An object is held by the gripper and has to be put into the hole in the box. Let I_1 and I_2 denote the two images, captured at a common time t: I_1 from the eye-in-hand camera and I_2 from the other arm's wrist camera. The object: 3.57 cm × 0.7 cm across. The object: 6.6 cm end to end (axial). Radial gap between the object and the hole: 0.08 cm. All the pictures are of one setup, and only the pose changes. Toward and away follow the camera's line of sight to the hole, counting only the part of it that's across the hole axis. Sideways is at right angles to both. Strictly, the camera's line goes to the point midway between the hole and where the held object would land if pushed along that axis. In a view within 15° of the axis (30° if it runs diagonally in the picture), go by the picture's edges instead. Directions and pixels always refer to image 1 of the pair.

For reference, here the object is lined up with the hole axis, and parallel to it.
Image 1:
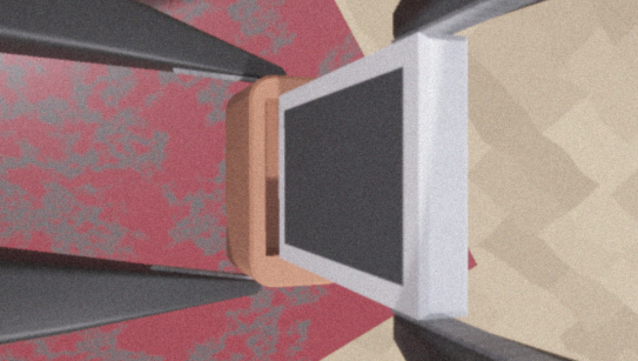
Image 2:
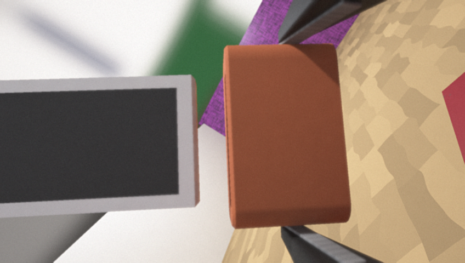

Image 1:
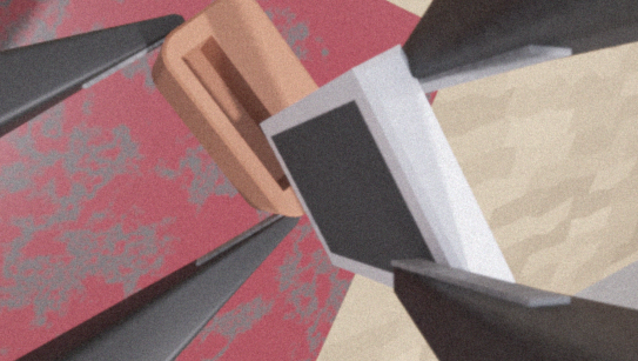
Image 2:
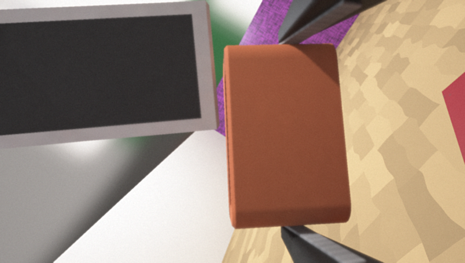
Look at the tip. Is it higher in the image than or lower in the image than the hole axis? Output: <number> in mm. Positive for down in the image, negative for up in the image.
18.2

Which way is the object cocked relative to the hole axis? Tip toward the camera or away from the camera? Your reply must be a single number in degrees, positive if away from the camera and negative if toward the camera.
4
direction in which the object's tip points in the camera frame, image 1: [-0.25, 0.01, 0.97]

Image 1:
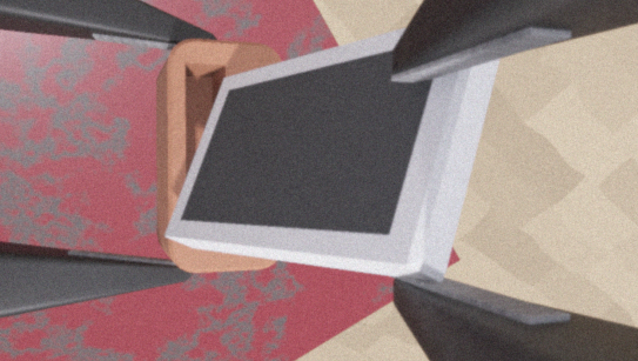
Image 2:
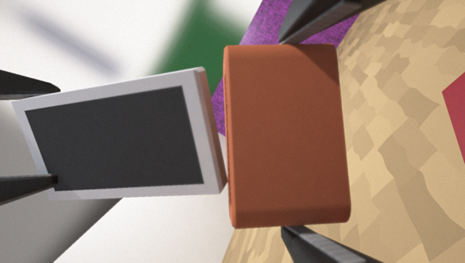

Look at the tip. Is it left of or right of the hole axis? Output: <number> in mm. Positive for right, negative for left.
-0.4

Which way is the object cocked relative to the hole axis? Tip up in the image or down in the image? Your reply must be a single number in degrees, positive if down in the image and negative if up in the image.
1
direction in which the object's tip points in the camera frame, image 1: [-0.63, 0.01, 0.78]

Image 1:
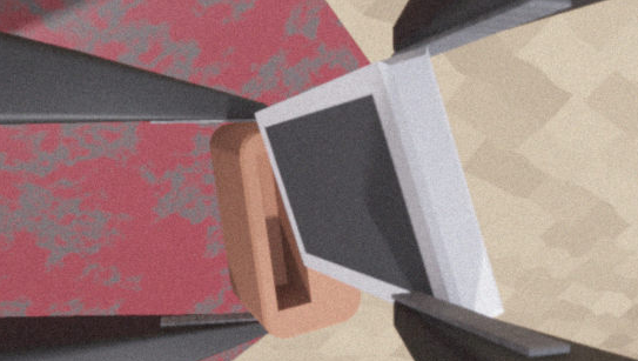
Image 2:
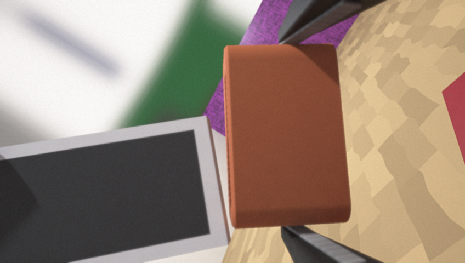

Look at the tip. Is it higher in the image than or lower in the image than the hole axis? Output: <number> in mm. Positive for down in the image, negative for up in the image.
-10.2

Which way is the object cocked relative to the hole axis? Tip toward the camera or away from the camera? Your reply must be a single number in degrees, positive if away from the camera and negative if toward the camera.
6
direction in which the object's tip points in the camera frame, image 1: [-0.31, -0.01, 0.95]

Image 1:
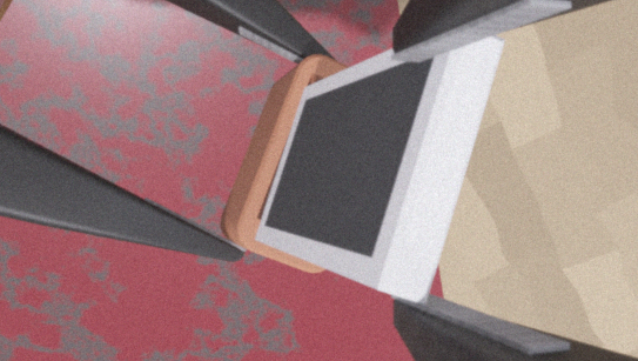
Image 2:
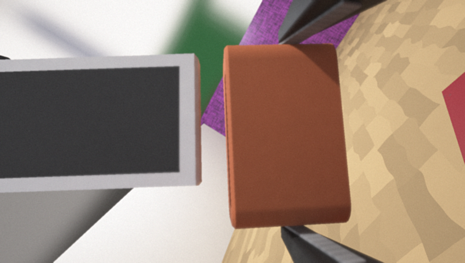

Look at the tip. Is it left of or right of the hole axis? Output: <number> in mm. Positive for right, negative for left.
-4.0

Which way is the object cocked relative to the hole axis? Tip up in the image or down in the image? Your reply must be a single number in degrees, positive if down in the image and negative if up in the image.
-2
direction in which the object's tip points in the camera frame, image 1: [-0.31, -0.01, 0.95]
